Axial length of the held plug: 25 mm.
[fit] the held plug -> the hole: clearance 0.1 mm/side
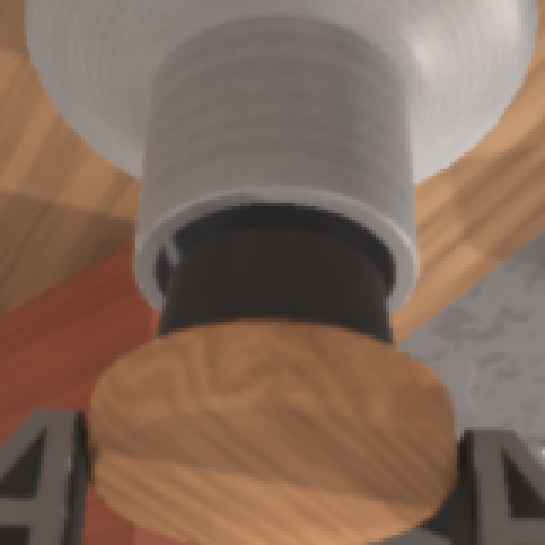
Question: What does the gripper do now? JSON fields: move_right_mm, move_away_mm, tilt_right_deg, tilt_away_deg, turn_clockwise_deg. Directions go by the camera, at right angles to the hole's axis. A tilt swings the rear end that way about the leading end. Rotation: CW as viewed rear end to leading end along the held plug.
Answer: {"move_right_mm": -0.1, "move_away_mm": 0.0, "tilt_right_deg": 1, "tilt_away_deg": 0, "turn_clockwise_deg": 0}

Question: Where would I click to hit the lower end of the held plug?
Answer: (276, 292)

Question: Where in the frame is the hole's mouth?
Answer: (275, 278)

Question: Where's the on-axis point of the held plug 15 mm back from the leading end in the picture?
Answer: (272, 405)

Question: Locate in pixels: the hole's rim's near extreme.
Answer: (276, 202)

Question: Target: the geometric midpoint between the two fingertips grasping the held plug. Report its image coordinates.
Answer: (272, 438)

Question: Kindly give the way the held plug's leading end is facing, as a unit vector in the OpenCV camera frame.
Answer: [0.03, -0.88, 0.48]

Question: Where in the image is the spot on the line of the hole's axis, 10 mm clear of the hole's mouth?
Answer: (274, 351)

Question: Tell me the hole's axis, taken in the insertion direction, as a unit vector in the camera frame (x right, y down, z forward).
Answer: [0.02, -0.88, 0.48]

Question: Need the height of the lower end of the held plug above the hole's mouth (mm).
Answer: 2.0

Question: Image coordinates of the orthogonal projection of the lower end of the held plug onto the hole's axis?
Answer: (275, 292)

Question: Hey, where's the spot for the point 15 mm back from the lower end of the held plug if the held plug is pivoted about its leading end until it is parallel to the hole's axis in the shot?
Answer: (274, 405)

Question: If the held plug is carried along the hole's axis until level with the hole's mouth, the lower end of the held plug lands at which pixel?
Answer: (276, 278)
